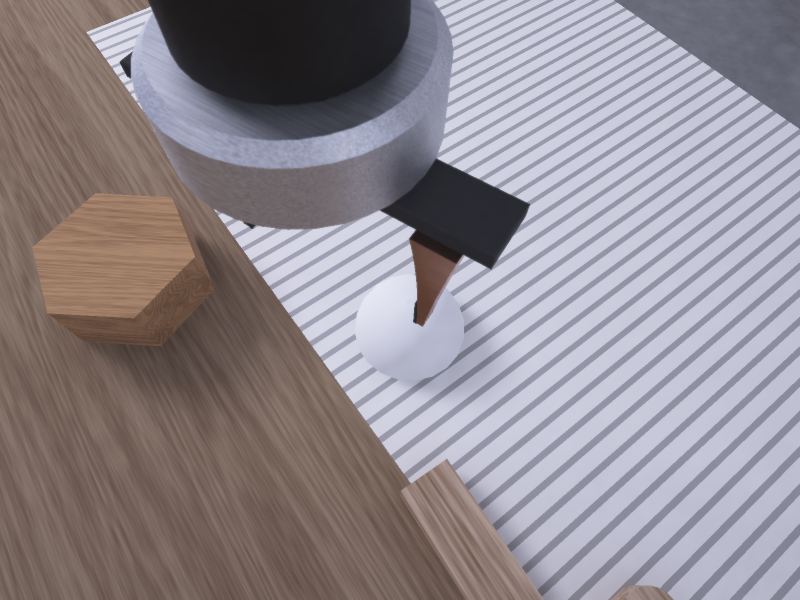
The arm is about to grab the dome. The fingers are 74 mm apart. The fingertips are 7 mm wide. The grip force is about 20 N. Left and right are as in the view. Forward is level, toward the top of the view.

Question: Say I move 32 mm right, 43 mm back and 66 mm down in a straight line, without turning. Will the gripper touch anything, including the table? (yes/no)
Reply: no
